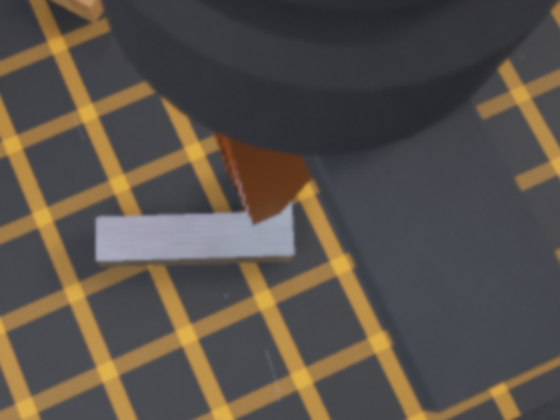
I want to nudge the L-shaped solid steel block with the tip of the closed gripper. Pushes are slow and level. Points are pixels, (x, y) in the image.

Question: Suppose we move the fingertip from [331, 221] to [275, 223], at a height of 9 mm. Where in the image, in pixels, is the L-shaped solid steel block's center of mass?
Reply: [212, 227]

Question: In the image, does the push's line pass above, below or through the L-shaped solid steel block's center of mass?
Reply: Through it

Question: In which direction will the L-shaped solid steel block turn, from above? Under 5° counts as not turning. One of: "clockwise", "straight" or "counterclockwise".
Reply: straight
